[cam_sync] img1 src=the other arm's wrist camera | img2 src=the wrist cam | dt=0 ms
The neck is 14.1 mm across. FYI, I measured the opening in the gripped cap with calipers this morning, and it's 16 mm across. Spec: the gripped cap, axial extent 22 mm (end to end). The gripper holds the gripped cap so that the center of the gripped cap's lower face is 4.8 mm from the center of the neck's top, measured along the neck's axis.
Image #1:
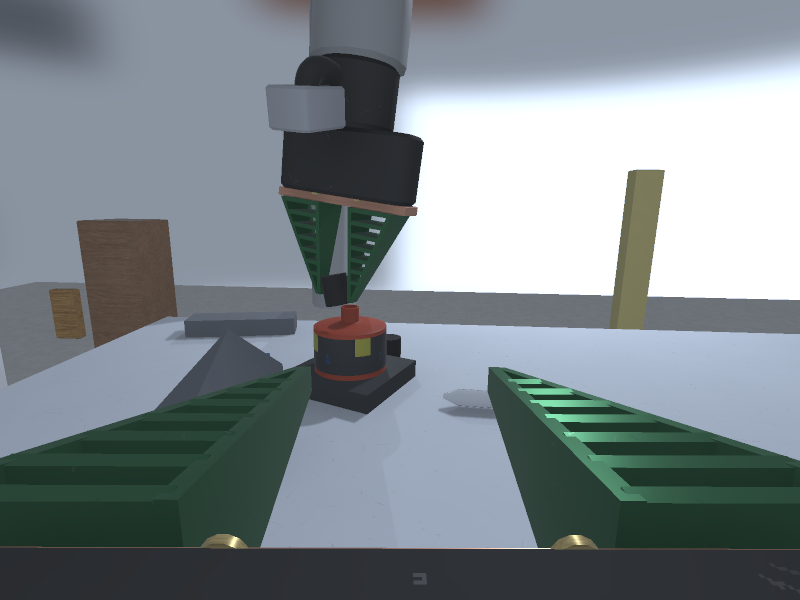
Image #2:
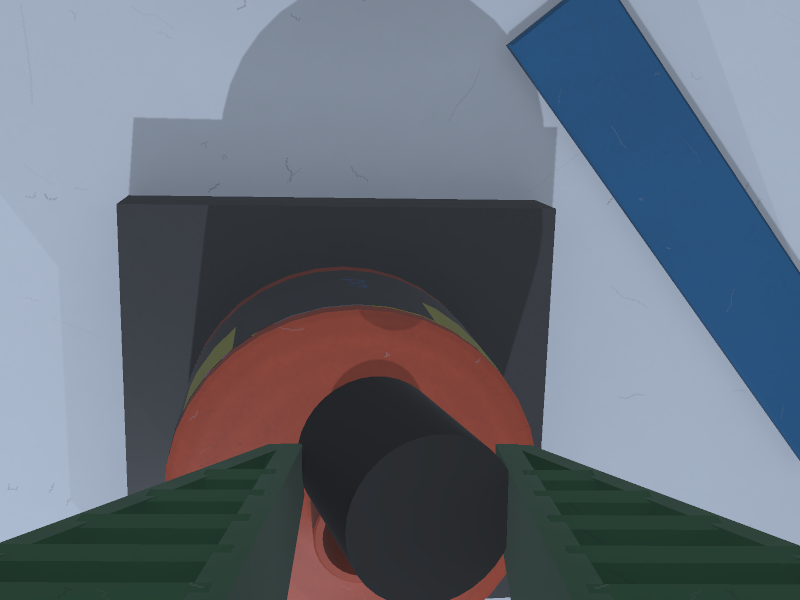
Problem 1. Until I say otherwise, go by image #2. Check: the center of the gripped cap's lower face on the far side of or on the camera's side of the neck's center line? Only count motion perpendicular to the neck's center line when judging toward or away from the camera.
camera's side
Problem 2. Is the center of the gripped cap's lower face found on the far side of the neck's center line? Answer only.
no
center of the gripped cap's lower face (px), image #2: (370, 449)
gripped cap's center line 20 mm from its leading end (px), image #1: (333, 277)
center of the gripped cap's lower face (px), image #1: (338, 304)
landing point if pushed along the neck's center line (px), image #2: (367, 436)
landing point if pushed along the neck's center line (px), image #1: (339, 310)
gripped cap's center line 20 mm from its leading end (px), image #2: (425, 512)
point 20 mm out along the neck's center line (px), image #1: (349, 281)
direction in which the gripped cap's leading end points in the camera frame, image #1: [0.17, 0.98, 0.13]
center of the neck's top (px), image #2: (364, 537)
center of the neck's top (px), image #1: (349, 306)
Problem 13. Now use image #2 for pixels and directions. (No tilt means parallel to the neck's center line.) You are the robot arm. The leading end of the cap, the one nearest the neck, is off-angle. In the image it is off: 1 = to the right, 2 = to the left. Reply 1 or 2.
2
